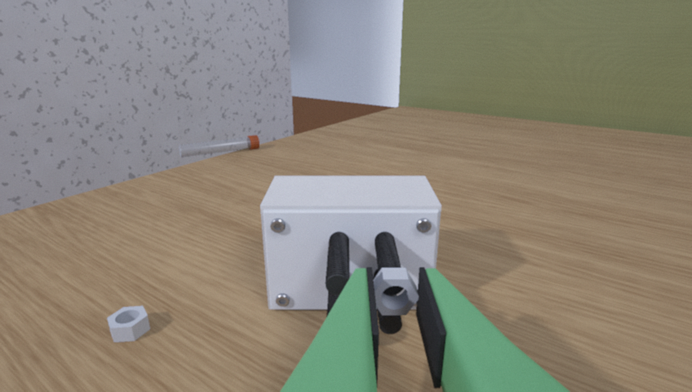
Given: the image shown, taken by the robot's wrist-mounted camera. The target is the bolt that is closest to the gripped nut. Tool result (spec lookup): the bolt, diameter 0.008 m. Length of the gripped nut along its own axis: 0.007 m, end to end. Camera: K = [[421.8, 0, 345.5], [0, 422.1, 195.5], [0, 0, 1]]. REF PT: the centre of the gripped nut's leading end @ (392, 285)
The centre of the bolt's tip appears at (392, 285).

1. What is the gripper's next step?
It's lined up and straight, so slide it straight on.
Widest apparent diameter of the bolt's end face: 24 px
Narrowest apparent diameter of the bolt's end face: 20 px
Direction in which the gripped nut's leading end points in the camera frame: [0.00, -0.36, 0.93]
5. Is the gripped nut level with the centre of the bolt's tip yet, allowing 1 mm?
Yes
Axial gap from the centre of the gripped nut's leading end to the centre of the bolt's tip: 0.2 mm
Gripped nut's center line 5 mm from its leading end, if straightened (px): (394, 294)
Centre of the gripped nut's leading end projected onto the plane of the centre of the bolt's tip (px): (392, 284)
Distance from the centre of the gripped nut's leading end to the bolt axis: 0.2 mm
